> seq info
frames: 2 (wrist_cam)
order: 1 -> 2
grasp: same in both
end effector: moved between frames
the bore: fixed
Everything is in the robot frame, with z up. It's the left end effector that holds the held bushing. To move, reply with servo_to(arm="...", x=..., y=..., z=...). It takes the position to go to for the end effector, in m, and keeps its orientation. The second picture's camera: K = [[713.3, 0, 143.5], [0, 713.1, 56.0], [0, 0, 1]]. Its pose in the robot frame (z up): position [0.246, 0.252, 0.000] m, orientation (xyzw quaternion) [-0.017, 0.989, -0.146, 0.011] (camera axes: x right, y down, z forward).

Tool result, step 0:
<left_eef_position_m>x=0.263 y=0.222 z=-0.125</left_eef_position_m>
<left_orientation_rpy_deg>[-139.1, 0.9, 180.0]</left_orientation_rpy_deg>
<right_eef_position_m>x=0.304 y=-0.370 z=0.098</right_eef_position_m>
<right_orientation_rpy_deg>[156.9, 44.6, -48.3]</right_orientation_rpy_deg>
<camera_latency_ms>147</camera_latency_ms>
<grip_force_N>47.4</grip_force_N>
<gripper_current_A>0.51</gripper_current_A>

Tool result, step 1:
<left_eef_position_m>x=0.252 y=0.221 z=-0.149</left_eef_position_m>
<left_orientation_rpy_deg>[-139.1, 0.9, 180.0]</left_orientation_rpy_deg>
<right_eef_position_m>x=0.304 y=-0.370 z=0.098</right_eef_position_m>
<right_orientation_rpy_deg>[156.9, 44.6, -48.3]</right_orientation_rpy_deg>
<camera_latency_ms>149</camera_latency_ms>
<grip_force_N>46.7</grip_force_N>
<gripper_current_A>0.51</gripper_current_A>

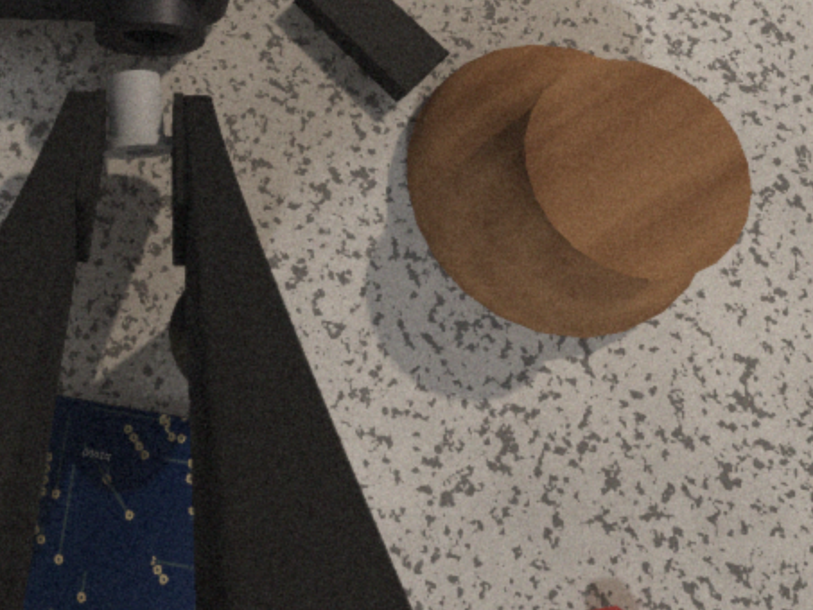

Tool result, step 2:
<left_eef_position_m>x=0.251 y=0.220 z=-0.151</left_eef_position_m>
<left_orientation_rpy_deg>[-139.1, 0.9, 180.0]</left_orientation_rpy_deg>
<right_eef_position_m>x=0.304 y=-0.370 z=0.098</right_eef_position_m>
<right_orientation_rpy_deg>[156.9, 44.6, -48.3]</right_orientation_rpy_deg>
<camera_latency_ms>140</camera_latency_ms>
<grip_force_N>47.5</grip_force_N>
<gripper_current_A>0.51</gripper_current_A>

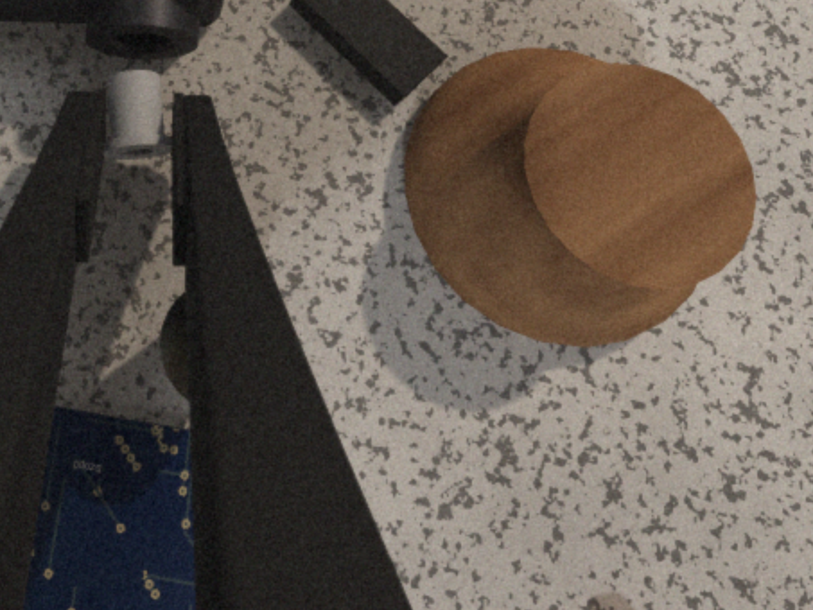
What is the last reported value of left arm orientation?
[-139.1, 0.9, 180.0]

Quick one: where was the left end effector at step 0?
x=0.263 y=0.222 z=-0.125
